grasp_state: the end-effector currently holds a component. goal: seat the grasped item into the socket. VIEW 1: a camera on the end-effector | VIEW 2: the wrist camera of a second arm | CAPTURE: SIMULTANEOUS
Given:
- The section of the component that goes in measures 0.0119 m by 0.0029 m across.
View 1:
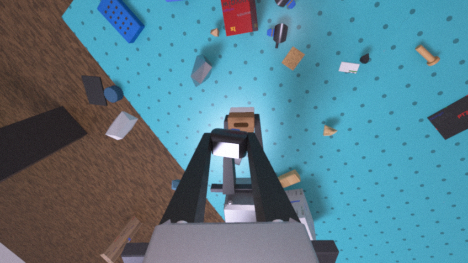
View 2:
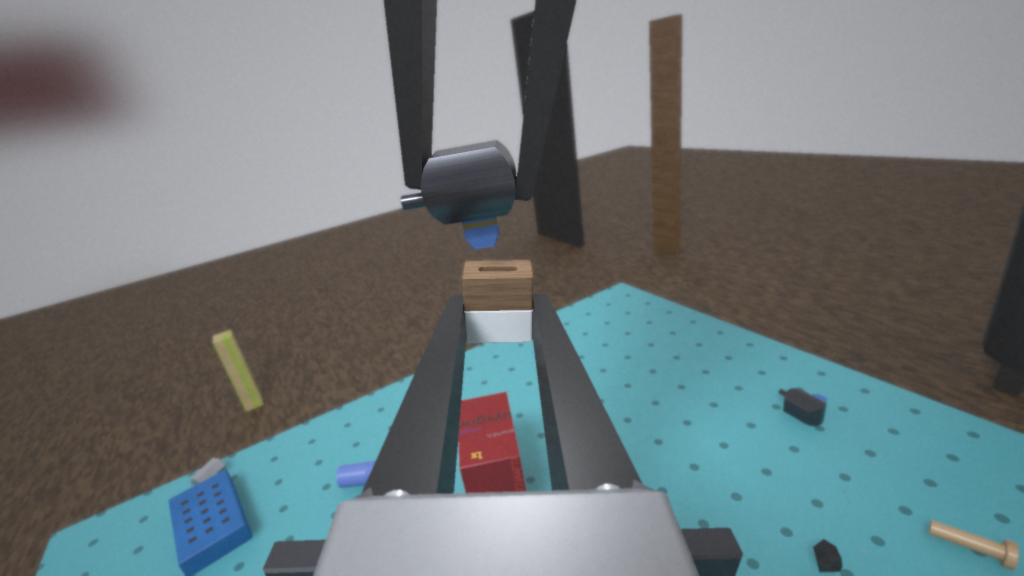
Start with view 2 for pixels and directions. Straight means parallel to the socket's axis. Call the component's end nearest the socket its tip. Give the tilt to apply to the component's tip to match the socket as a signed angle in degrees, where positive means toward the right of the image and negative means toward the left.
-9°

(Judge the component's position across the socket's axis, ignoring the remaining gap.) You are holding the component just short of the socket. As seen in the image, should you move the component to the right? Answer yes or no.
Yes

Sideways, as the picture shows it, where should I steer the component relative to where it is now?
Further right
